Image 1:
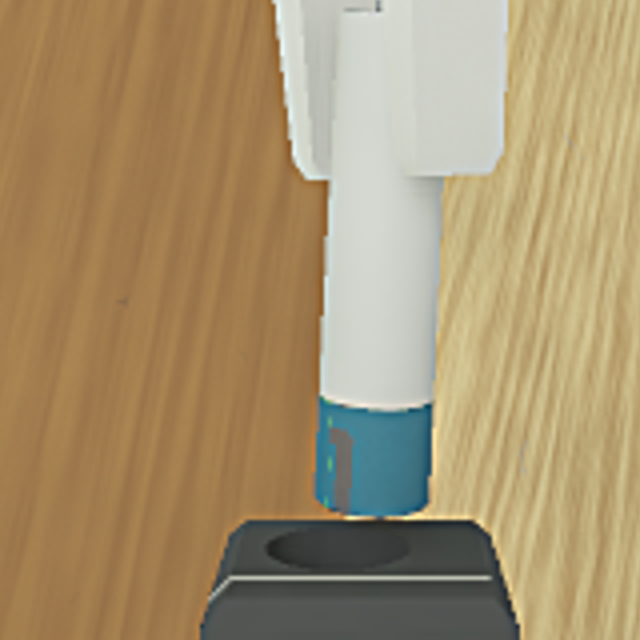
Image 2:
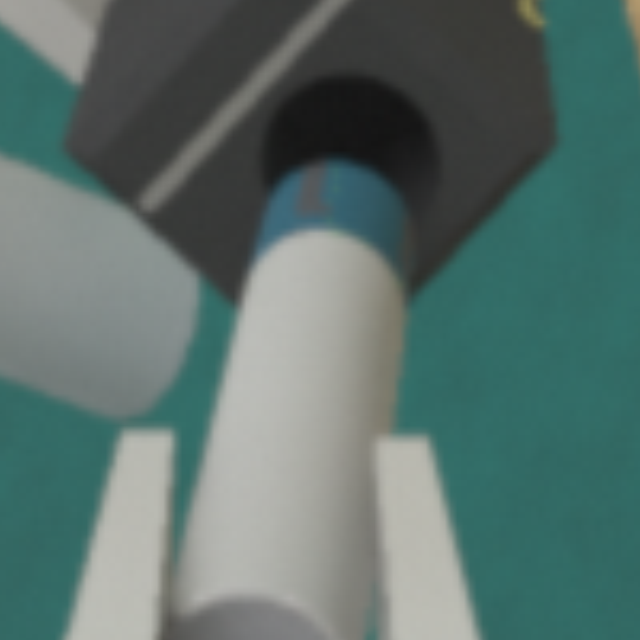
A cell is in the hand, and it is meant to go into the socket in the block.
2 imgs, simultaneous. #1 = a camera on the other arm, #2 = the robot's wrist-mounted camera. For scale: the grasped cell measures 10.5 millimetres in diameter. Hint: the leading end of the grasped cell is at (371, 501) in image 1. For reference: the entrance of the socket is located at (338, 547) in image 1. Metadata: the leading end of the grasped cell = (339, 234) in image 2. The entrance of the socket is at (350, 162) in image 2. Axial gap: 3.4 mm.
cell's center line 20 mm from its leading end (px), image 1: (382, 275)
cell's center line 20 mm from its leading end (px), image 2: (306, 406)
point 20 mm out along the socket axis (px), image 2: (342, 321)
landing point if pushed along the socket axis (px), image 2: (340, 209)
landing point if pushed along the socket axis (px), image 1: (371, 541)
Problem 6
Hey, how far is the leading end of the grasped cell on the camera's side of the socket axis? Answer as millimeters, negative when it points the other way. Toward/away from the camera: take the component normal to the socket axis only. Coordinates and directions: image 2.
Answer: -3.4
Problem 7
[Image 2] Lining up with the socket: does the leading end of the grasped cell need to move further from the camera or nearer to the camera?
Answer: nearer
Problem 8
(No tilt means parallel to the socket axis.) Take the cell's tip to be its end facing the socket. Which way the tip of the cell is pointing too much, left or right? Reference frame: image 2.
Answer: It points too much to the right.
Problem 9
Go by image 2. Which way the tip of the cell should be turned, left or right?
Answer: It should be turned to the left.
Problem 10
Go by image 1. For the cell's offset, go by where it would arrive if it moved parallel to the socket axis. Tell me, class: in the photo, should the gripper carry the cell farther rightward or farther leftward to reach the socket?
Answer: It should carry it farther leftward.
